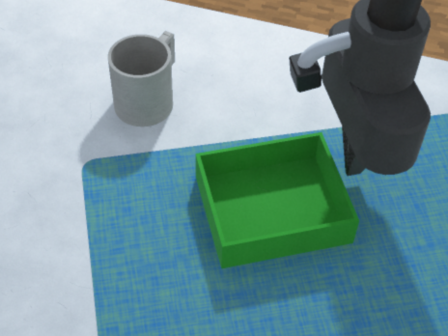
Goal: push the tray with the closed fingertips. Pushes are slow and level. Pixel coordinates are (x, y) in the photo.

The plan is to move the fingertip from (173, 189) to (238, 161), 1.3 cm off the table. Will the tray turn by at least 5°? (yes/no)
yes
